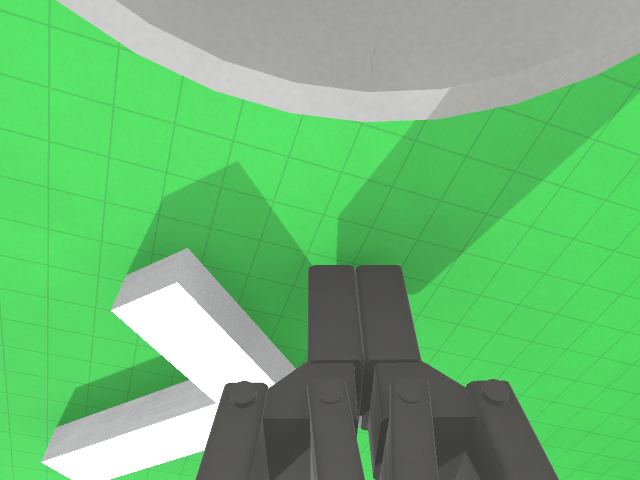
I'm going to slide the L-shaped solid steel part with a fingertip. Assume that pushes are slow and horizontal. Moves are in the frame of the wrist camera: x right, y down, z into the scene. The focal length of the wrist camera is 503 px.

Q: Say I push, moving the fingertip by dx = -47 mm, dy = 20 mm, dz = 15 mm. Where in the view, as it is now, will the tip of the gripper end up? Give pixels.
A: (179, 368)

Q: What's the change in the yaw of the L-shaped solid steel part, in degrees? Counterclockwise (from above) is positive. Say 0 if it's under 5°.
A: 10

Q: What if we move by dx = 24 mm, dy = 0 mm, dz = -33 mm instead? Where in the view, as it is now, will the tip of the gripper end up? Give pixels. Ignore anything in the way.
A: (493, 325)

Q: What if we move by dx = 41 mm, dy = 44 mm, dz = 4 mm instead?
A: (512, 475)
